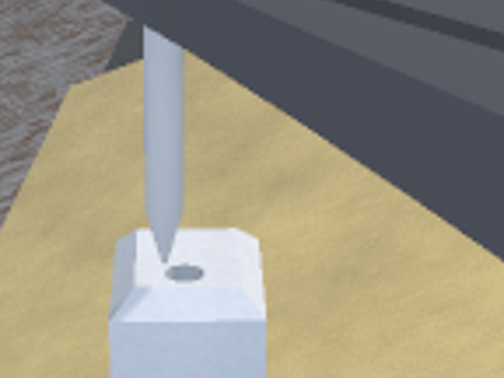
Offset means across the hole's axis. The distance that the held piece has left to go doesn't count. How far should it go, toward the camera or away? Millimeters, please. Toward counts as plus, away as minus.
-3 mm
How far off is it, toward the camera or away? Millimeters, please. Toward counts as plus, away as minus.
+3 mm
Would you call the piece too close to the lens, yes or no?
Yes
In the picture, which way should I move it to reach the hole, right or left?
right
